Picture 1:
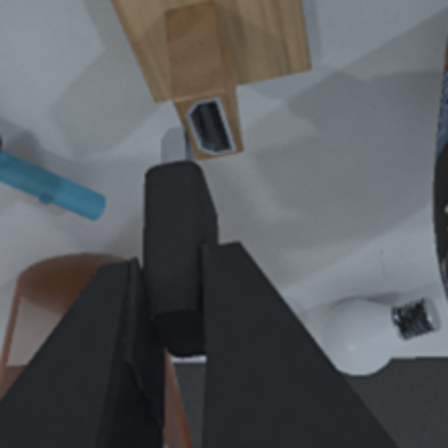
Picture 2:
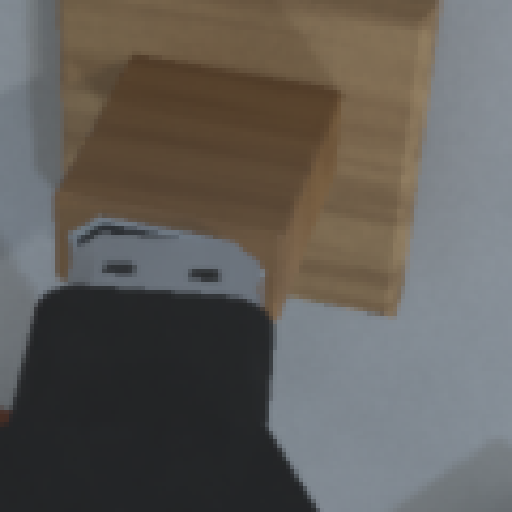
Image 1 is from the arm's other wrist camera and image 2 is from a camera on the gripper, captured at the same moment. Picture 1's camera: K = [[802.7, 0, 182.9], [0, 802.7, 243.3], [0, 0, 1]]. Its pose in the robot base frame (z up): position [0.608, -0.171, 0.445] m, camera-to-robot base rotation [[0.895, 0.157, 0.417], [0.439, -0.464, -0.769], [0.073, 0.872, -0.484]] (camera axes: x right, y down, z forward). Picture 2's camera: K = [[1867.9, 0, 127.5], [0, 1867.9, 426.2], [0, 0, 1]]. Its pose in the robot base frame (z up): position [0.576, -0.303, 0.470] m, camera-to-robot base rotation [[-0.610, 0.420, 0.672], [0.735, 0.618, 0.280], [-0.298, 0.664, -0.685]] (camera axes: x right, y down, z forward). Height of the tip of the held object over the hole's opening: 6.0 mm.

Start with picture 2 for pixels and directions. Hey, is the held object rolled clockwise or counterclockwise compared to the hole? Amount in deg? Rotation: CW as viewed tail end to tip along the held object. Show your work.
Across its tip, its midline runs from (74, 252) to (261, 266)
Matched to the hole, that would run from (74, 252) to (261, 266)
So it's rolled about 0°
=> 0 degrees
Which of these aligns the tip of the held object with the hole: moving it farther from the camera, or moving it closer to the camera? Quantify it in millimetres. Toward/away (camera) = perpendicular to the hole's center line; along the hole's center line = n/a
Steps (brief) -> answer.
Picture 2: tip at (167, 259), hole at (165, 260)
Picture 1: tip at (181, 156), hole at (210, 128)
Let g be the gap along the axis, d the offset away from picture 2's camera, and s the offset to the right in picture 2
s ≈ 0.1 mm
In picture 2 it looks -0.1 mm out along the axis: 0.66 g + 0.75 d = -0.1
In picture 1 it looks -5.4 mm across the axis (right is positive): 0.98 d + 0.18 s = -5.4
Solving: g = 6.1 mm, d = -5.5 mm
=> 5.5 mm farther
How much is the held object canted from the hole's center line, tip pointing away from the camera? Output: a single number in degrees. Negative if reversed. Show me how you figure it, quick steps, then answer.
If it were straight, the held object would be seen about 42° from end-on
It's seen about 38° from end-on
Its tail end leans 42 - 38 = 4° closer to the camera, so its tip points farther from the camera
=> 4
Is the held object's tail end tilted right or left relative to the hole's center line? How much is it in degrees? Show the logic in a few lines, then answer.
Tip at (167, 259)
10 mm back along its center line: (153, 347)
If it were straight, that would be at (127, 344)
The difference has a component of 24.3 px right
At about 14.14 px/mm, that's 24.3 / 14.14 = 1.7 mm
Its tail end leans asin(1.7 / 10) = 10° that way, so its tip points left
=> 10 degrees right
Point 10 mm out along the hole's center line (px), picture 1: (215, 176)
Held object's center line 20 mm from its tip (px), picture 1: (183, 247)
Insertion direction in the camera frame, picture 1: [-0.07, -0.87, 0.48]
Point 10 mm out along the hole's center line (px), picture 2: (127, 340)
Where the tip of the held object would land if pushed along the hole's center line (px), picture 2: (189, 212)
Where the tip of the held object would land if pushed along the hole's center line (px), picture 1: (179, 128)
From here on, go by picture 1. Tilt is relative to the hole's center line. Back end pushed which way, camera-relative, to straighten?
Away from the camera.
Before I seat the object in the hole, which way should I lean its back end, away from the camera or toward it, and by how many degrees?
Away from the camera, by 10 degrees.
